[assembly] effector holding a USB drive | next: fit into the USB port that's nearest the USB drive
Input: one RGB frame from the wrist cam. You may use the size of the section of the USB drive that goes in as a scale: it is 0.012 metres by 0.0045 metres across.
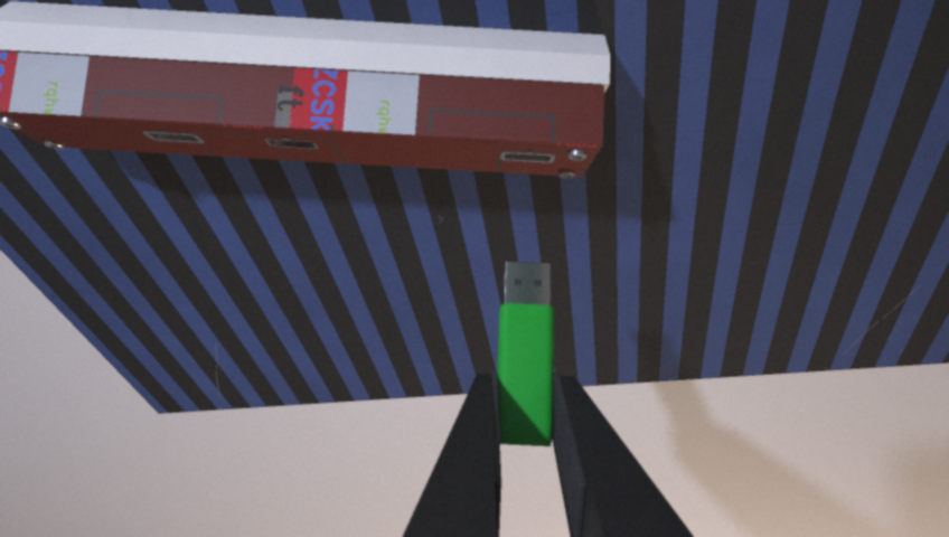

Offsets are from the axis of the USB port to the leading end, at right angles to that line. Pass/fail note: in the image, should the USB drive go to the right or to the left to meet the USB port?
To the left
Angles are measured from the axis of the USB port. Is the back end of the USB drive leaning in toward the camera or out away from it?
toward
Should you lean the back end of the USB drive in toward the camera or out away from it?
away
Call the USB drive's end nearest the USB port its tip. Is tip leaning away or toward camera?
away
